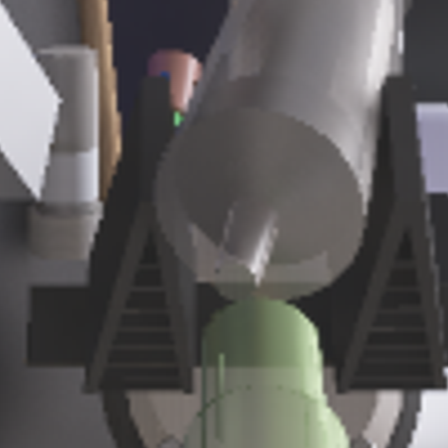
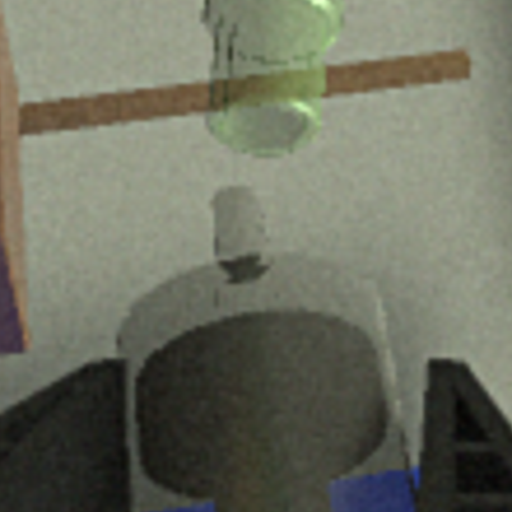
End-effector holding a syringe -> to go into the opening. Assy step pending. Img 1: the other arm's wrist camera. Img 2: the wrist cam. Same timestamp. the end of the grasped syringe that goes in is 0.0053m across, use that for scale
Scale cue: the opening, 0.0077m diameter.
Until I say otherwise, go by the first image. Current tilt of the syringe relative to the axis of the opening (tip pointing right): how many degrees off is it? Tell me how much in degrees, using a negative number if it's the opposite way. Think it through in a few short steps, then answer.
Tip at (235, 282)
50 mm back along its center line: (301, 59)
If it were straight, that would be at (229, 28)
The difference has a component of 70.5 px right
At about 7.5 px/mm, that's 70.5 / 7.5 = 9.4 mm
Its tail end leans asin(9.4 / 50) = 11° that way, so its tip points left
Answer: -11
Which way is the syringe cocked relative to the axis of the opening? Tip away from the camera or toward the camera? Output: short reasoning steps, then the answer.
Tip at (235, 282)
50 mm back along its center line: (301, 59)
If it were straight, that would be at (229, 28)
The difference has a component of 28.6 px away from the camera
At about 6.66 px/mm, that's 28.6 / 6.66 = 4.3 mm
Its tail end leans asin(4.3 / 50) = 5° that way, so its tip points toward the camera
Answer: toward
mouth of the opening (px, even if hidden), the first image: (259, 343)
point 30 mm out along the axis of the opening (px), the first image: (250, 153)
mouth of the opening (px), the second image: (263, 128)
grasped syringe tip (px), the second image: (235, 199)
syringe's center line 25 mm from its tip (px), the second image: (266, 450)
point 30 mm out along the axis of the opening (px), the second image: (236, 438)
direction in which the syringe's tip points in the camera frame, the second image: [-0.19, -0.71, 0.68]
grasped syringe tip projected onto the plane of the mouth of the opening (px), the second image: (242, 134)
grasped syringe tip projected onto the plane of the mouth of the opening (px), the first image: (236, 333)
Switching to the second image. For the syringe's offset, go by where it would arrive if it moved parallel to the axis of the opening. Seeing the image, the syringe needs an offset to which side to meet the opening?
The right
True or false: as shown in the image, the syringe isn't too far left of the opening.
False
